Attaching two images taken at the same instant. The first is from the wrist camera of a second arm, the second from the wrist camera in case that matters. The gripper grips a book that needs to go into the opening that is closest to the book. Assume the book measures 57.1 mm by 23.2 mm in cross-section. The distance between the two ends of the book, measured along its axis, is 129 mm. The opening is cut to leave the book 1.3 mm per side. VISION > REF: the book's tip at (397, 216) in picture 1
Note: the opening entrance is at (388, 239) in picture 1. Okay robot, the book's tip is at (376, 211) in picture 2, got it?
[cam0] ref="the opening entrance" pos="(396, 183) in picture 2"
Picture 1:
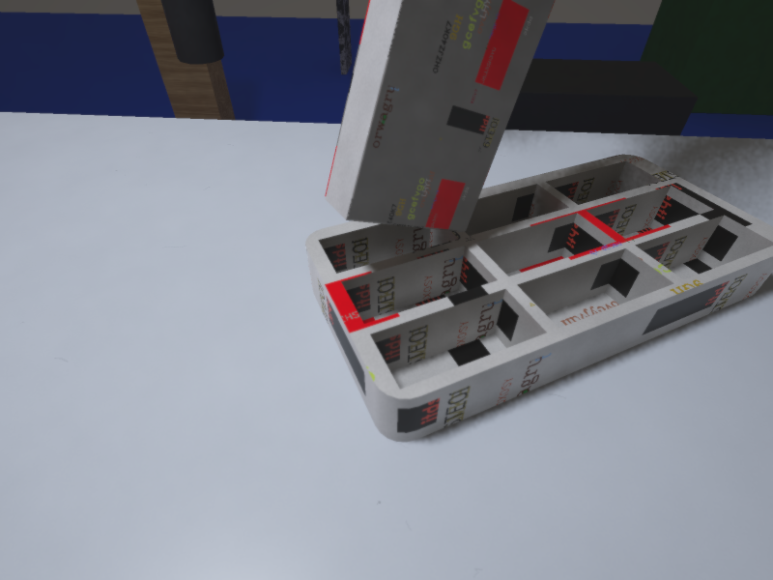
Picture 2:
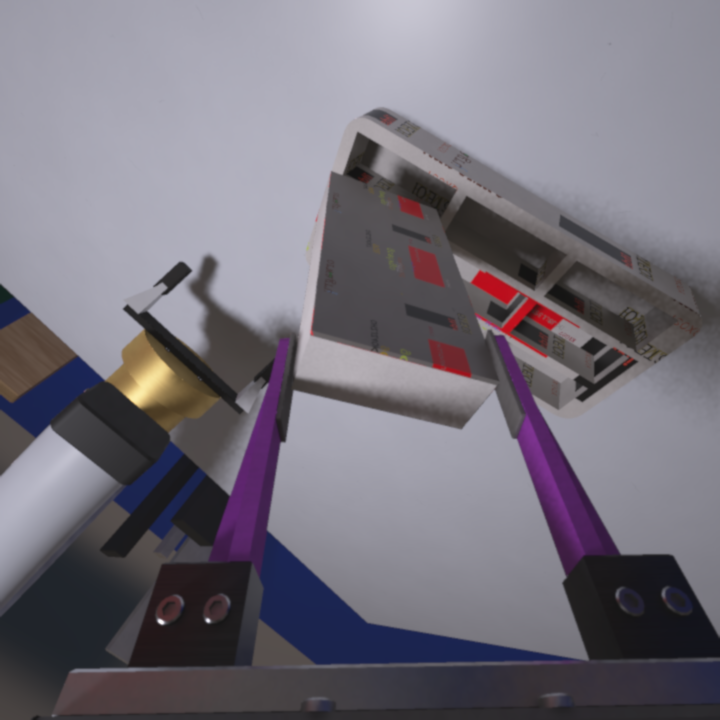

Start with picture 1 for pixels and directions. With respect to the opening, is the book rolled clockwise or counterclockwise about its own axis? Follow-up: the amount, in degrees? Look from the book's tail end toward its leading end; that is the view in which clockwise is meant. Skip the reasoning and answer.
Counterclockwise, 2°

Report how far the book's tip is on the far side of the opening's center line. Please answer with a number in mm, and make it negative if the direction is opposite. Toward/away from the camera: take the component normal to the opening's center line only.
-9.2

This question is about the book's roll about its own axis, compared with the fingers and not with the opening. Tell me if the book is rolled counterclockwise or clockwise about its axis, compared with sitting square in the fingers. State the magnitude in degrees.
Clockwise, 21°

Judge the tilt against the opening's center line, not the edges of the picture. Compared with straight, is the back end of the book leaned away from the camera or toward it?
Away from the camera

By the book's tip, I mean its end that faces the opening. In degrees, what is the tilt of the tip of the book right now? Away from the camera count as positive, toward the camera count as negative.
-17°

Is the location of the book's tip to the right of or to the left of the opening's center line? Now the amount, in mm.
Right, 3.8 mm

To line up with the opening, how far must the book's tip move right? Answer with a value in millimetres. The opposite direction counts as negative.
-3.8
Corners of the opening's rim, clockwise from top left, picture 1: (318, 239), (432, 210), (458, 238), (336, 273)
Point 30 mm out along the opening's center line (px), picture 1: (388, 180)
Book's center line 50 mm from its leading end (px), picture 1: (436, 89)
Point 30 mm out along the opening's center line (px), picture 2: (377, 202)
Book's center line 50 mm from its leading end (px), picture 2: (381, 257)
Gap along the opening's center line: 18.8 mm
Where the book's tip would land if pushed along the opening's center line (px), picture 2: (388, 199)
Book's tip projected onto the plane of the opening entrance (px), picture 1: (396, 251)
